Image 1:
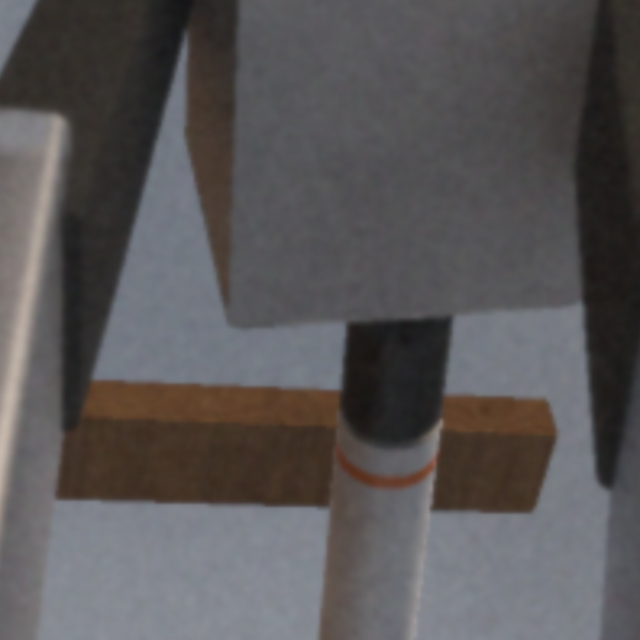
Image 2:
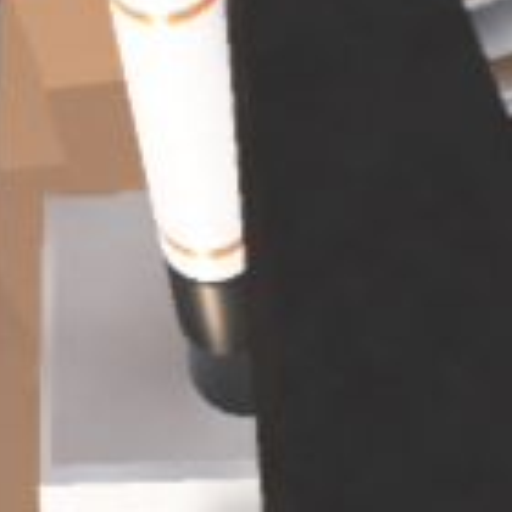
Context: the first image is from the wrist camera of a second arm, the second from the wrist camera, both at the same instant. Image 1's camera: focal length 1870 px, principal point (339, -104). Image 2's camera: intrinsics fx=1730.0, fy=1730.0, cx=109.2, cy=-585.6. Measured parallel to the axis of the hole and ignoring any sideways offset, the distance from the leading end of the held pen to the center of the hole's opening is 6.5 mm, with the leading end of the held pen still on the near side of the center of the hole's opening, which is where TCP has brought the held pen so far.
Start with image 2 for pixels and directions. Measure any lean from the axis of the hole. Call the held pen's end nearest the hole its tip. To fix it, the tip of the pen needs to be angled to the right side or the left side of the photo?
It needs to be angled to the left side.

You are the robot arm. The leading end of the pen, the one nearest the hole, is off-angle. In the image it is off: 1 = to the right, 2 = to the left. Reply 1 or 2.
1

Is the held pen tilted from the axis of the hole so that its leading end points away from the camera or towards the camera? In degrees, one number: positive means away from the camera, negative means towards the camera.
0.8

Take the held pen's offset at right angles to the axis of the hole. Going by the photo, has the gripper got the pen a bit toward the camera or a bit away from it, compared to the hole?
A bit away from the camera, 1.1 mm.

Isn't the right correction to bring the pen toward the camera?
Yes
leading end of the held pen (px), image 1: (402, 299)
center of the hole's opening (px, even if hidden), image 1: (423, 250)
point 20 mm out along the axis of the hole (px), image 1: (410, 426)
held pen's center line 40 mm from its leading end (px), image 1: (370, 595)
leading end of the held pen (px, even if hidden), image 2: (226, 310)
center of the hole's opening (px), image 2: (245, 356)
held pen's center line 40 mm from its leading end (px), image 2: (182, 67)
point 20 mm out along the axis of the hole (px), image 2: (247, 245)
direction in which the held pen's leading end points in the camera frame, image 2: [0.14, 0.83, 0.54]
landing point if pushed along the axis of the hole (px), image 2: (226, 345)
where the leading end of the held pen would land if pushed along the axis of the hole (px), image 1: (406, 240)

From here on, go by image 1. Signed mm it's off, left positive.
1.7 mm

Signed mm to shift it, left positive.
-1.7 mm
